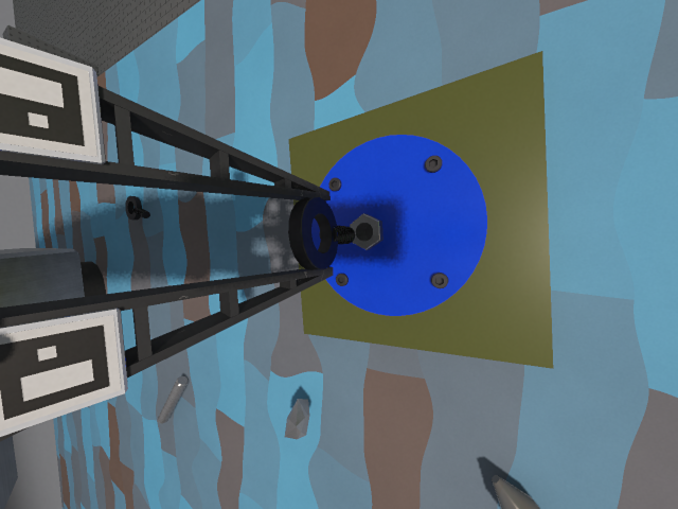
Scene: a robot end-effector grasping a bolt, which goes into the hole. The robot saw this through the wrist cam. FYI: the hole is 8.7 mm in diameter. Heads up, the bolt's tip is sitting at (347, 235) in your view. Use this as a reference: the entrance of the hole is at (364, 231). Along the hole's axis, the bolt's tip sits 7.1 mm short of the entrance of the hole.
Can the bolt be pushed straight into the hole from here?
Not yet. Tilt the bolt's rear end 2° further from the camera, pivoting on its tip. Shift the bolt 0.002 m toward the top of the picture and 0.005 m nearer to the camera. Then push it straight in.
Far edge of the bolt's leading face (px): (339, 235)
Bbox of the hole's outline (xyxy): [355, 222, 373, 241]
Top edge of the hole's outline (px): (364, 222)
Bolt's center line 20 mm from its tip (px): (325, 234)
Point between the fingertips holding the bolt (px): (326, 234)
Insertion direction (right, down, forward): [0.47, -0.07, 0.88]
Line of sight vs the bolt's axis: 24°
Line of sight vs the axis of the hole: 22°
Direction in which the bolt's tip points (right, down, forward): [0.44, -0.06, 0.90]
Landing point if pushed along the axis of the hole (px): (353, 235)
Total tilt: 2°
